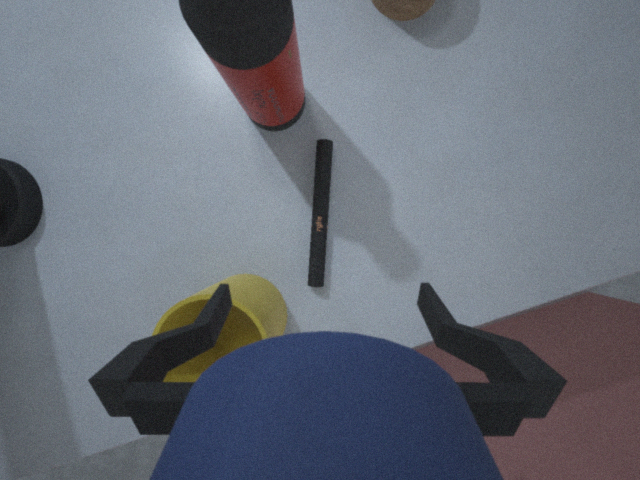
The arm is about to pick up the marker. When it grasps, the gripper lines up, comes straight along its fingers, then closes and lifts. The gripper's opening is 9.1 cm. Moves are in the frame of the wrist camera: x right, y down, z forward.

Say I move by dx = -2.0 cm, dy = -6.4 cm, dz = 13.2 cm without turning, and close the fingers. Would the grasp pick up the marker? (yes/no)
yes
